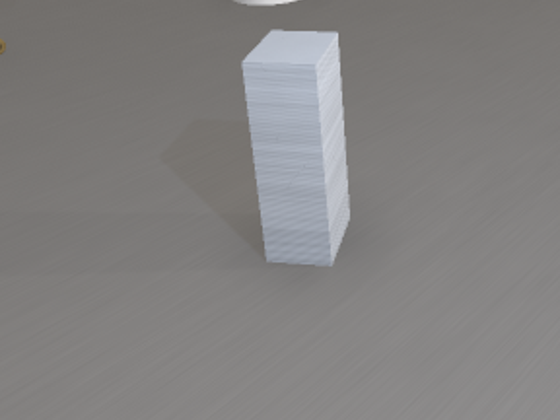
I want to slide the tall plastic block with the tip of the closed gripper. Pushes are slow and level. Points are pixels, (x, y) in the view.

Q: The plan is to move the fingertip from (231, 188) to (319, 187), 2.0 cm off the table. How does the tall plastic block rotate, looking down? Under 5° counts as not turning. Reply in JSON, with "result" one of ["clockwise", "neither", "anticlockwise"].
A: {"result": "clockwise"}
